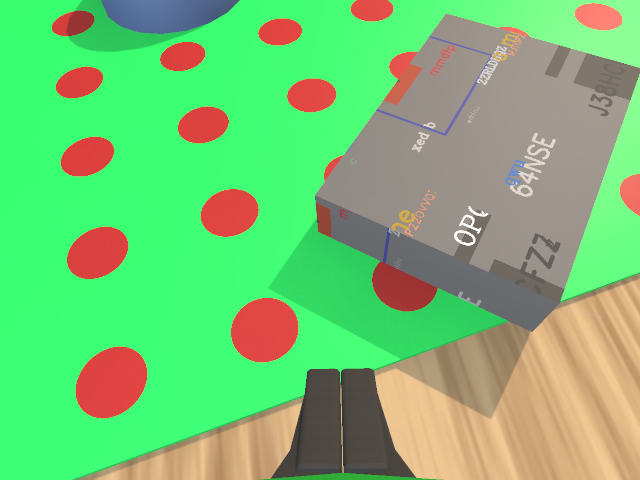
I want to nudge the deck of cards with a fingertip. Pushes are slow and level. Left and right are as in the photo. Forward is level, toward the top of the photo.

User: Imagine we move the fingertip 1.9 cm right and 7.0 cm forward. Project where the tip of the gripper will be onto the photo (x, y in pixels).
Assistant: (402, 153)

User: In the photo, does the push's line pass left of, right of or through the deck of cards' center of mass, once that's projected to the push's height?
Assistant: Left of it

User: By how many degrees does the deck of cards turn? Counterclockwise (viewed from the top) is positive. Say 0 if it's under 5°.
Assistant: -20

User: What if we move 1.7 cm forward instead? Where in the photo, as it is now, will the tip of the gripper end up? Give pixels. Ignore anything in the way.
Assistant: (339, 326)

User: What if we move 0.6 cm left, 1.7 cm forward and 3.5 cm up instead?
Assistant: (302, 250)
